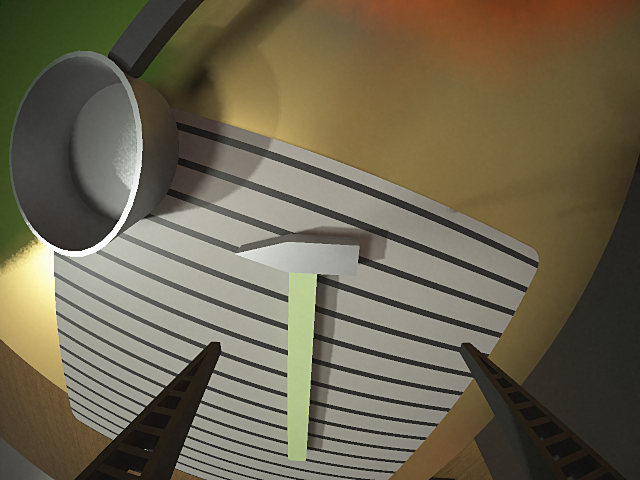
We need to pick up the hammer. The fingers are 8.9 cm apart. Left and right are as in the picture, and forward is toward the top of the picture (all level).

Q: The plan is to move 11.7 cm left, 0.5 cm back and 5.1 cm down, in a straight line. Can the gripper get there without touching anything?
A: Yes

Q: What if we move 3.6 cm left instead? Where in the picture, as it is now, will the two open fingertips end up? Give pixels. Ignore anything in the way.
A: (138, 337) and (368, 354)

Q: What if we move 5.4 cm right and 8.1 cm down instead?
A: (351, 268) and (484, 269)

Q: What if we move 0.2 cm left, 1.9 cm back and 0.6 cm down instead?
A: (227, 374) and (441, 375)

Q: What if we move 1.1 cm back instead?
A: (225, 369) and (454, 368)
